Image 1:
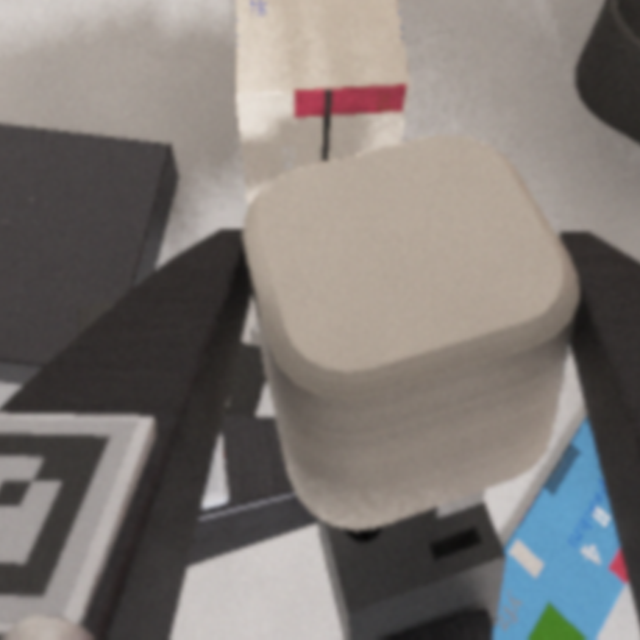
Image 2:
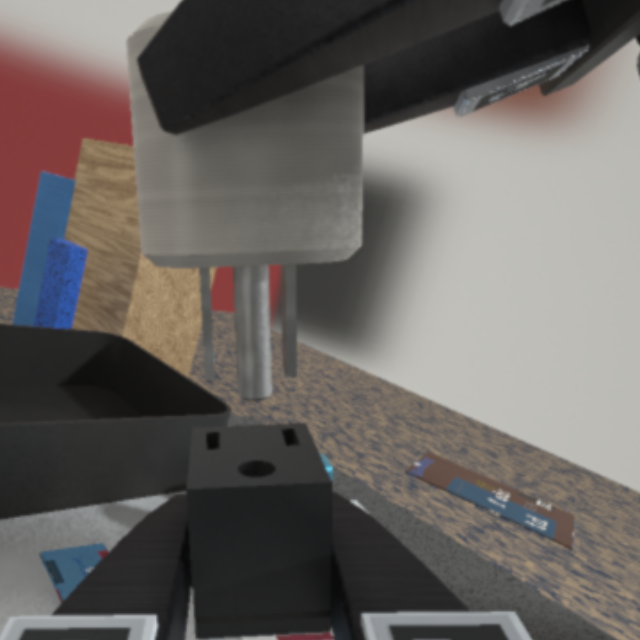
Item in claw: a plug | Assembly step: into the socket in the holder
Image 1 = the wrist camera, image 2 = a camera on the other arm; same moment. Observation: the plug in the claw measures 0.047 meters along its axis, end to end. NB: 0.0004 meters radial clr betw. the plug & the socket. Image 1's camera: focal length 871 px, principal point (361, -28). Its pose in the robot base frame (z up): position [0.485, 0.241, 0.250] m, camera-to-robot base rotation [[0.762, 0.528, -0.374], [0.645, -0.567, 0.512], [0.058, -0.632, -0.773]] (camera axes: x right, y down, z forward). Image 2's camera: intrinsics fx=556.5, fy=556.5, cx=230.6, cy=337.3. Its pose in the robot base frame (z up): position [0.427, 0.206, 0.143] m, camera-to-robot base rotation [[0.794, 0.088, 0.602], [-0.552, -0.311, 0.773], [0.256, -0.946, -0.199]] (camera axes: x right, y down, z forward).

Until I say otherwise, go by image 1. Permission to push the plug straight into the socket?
Yes. It's lined up and straight, so push it straight in.
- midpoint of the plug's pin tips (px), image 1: (404, 468)
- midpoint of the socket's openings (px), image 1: (403, 507)
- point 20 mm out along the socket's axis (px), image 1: (403, 431)
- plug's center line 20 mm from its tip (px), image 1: (404, 383)
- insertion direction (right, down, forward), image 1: [0.03, 0.82, 0.57]
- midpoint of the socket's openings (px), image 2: (253, 451)
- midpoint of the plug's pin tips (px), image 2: (251, 384)
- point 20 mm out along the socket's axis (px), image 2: (249, 324)
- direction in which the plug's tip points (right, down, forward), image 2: [0.04, 0.98, 0.21]
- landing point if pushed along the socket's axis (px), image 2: (254, 451)
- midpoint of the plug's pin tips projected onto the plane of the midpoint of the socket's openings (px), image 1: (404, 507)
